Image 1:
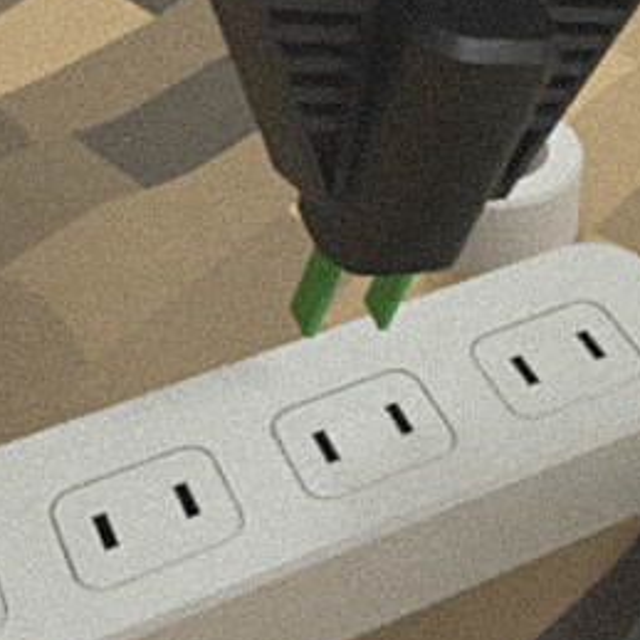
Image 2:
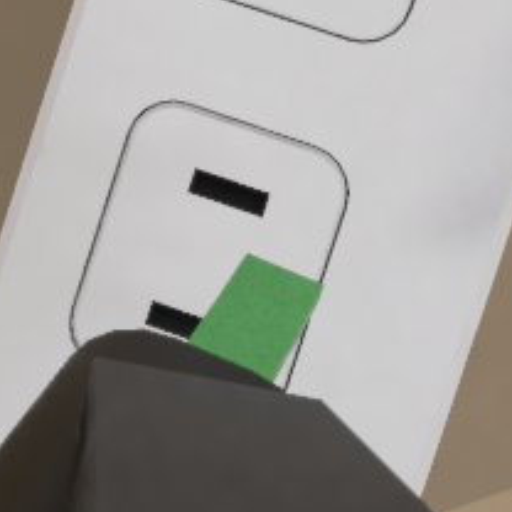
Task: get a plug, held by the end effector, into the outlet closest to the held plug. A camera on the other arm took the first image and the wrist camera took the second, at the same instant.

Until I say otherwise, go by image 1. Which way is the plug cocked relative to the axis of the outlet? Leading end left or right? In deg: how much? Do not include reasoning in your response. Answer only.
21 deg left
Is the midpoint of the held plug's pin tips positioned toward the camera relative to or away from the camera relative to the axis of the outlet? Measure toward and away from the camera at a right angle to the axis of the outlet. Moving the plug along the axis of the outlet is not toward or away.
Away
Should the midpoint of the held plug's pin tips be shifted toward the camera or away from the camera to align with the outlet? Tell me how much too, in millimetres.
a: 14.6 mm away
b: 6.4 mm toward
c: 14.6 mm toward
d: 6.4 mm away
b
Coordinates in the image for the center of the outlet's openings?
[363, 432]
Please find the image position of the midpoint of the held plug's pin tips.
[337, 320]
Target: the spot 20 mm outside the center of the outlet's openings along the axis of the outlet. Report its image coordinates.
[355, 344]
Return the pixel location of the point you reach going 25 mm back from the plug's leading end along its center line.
[391, 200]
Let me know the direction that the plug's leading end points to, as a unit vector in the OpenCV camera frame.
[-0.37, 0.66, 0.65]
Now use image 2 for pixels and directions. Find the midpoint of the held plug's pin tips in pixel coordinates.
[264, 341]
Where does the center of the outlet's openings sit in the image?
[207, 259]
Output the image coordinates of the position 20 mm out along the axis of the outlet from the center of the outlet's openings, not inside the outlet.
[179, 314]
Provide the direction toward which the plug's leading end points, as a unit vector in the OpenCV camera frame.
[0.35, -0.29, 0.89]
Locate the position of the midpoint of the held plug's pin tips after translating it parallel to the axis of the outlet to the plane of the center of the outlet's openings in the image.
[279, 284]
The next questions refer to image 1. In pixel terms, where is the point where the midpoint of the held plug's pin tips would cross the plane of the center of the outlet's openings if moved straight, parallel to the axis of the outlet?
[345, 403]
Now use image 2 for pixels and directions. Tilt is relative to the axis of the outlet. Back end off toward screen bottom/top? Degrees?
Toward screen bottom, 16°
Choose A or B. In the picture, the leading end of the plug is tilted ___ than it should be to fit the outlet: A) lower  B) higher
B
